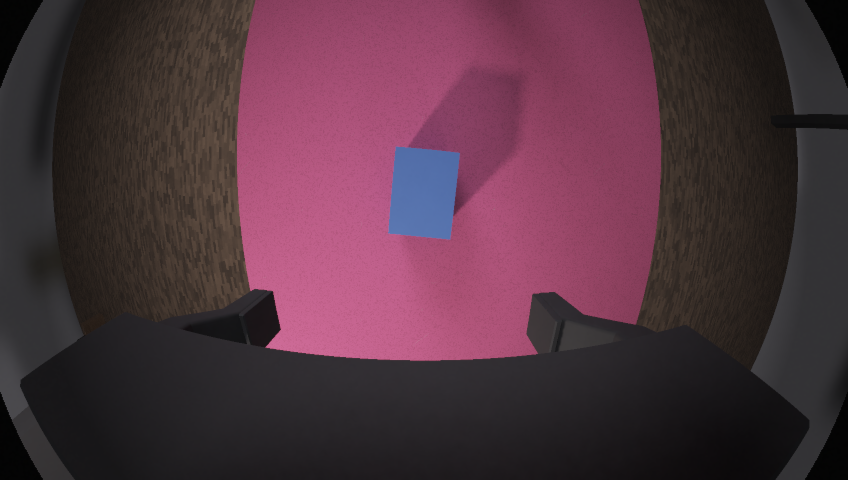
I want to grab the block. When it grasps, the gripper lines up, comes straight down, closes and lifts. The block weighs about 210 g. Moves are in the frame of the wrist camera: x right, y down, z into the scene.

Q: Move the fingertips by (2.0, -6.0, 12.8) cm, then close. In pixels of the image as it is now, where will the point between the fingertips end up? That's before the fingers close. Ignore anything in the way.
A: (436, 200)

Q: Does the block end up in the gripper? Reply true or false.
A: true

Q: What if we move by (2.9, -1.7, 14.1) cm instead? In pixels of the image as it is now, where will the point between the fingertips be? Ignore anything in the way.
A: (447, 253)

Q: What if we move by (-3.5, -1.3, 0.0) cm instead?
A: (307, 279)

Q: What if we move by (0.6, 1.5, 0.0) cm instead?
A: (414, 356)

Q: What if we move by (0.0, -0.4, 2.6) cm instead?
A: (403, 292)

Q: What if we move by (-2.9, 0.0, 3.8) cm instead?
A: (349, 295)

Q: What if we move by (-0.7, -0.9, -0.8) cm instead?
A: (375, 298)

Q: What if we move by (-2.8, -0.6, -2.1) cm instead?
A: (301, 314)

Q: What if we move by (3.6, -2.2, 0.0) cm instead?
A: (498, 256)
